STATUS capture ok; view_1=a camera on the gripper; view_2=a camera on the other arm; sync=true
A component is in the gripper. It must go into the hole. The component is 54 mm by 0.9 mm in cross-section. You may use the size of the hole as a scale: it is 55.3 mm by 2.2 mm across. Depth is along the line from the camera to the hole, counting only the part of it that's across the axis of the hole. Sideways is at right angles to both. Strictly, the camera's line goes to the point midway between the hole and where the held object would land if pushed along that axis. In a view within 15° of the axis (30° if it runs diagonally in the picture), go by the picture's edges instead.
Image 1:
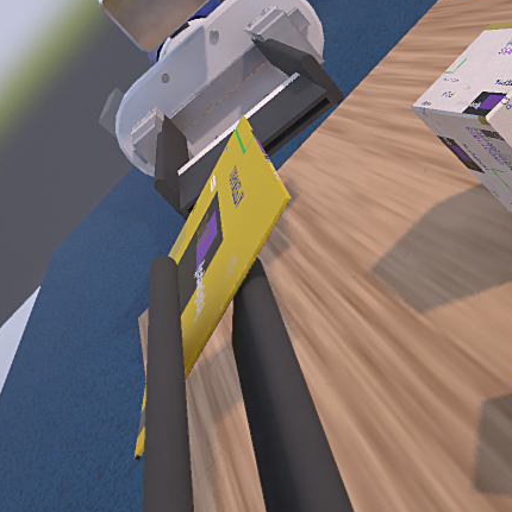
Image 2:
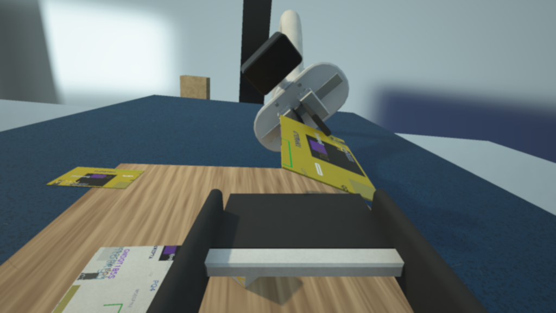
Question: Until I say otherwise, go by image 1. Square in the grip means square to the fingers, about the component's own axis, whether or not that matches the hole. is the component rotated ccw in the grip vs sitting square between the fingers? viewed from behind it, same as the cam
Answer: no

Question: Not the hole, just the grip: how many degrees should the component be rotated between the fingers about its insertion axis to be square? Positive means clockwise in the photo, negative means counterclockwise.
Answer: -26°

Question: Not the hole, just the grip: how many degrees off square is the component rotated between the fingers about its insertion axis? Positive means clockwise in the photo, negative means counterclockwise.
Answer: 26°

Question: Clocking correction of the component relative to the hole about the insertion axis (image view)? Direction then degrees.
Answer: CW 23 deg

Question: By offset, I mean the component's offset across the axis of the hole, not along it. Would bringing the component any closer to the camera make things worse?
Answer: No

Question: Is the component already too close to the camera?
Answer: No

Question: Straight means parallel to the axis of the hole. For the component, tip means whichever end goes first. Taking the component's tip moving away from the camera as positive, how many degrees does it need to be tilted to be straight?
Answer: -5°

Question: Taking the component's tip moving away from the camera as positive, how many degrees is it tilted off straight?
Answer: 5°

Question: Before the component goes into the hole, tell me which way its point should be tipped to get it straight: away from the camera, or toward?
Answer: Toward

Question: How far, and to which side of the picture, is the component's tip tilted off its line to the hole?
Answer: 2° to the right

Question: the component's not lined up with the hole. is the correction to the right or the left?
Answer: to the right
